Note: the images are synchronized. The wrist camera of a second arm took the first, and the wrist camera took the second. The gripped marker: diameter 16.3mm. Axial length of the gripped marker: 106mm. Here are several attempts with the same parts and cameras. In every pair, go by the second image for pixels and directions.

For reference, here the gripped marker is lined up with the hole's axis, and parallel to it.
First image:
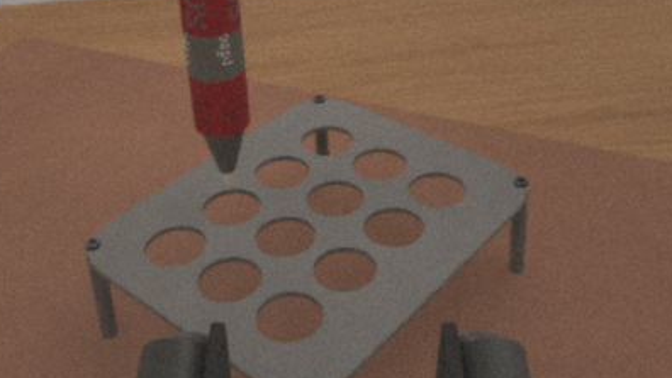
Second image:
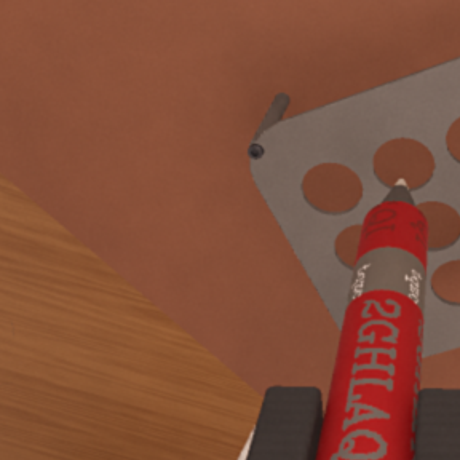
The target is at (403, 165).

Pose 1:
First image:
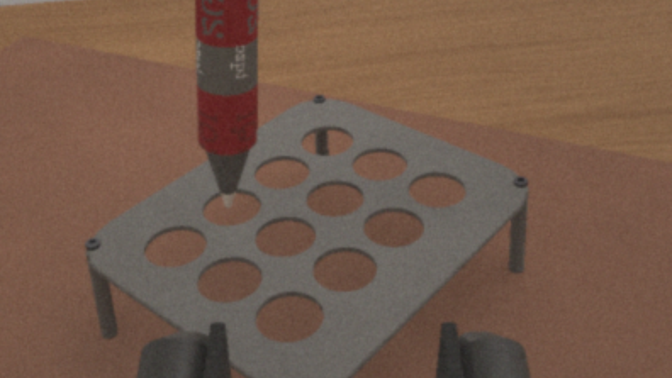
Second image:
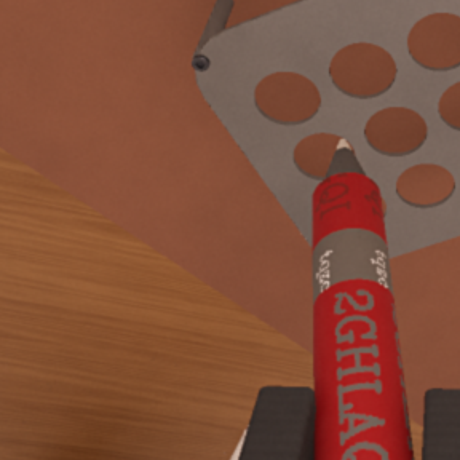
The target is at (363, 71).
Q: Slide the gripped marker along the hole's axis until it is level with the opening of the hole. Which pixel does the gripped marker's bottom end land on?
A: (344, 114)

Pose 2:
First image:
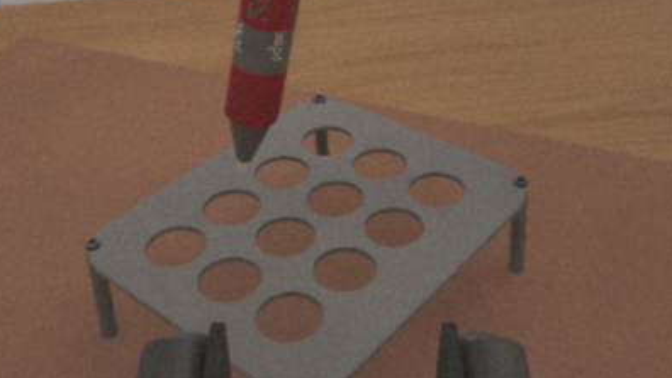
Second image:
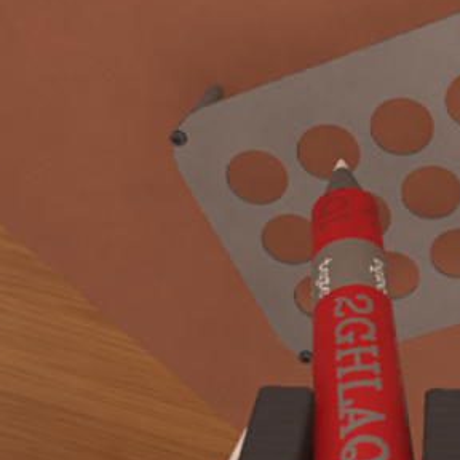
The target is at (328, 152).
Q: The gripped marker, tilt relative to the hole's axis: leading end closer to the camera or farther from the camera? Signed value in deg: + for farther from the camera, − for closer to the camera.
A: -3.2
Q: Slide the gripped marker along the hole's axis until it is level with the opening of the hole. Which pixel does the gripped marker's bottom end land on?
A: (346, 146)
